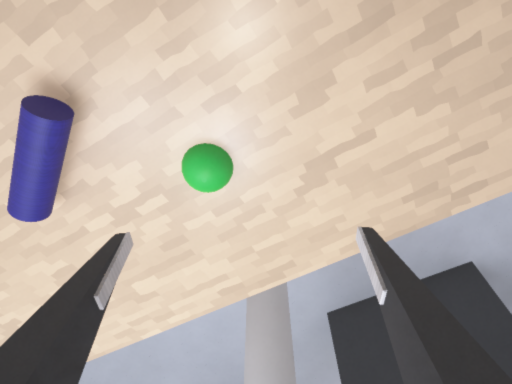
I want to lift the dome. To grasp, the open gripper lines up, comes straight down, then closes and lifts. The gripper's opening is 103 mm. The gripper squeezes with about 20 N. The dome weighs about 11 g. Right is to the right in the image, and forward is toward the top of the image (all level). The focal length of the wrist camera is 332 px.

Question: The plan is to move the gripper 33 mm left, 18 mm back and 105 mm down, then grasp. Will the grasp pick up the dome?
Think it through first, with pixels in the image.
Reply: Open fingertips: [137, 163] and [273, 159]
Their height above the table: 12 mm
Way in: clear.
The fingers overlap it by 8 mm from their tips.
They meet a corner or a slope.
That's too steep for friction to hold.
Answer: No

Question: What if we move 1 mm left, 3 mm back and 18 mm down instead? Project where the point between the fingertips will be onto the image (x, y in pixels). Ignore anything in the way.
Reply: [243, 216]

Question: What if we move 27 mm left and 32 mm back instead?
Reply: [191, 283]

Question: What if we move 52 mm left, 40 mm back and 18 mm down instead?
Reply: [155, 267]

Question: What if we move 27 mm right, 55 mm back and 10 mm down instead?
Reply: [293, 296]
